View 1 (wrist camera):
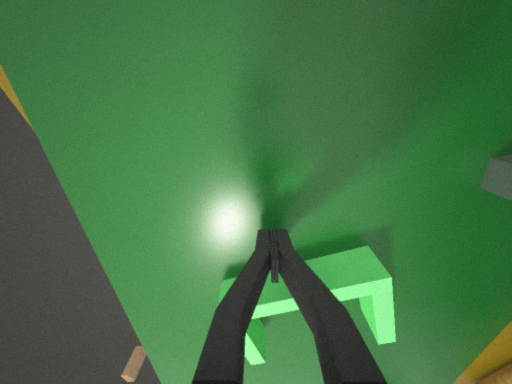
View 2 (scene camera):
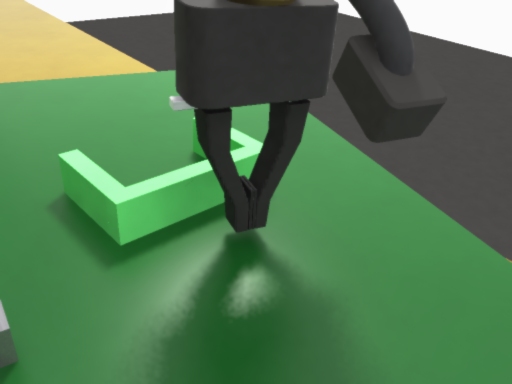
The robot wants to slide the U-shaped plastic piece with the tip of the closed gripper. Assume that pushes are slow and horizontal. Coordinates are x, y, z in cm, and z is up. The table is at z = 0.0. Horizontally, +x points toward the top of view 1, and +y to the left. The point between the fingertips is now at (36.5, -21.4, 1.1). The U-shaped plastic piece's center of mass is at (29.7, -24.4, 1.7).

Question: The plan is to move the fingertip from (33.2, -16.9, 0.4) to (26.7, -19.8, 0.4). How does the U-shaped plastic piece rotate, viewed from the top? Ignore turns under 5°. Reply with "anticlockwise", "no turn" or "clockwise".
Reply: anticlockwise
